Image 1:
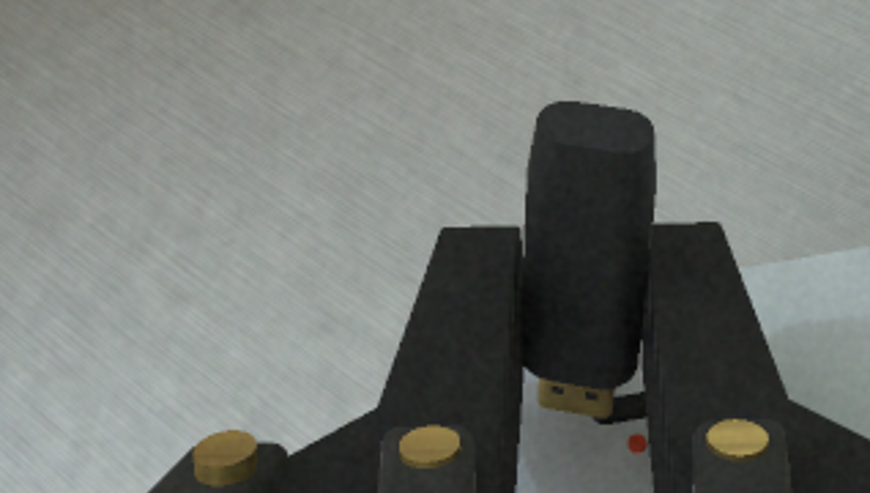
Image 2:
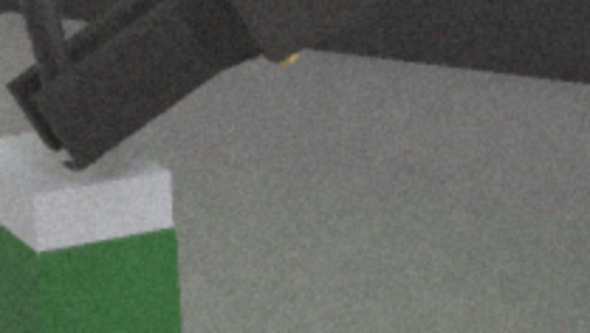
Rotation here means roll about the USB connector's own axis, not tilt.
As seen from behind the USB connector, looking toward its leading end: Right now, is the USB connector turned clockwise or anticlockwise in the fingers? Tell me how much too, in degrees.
10 degrees clockwise
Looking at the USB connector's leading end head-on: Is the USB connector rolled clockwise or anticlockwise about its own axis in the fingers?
anticlockwise
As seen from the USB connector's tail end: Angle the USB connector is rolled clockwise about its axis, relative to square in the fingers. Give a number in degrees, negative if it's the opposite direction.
10
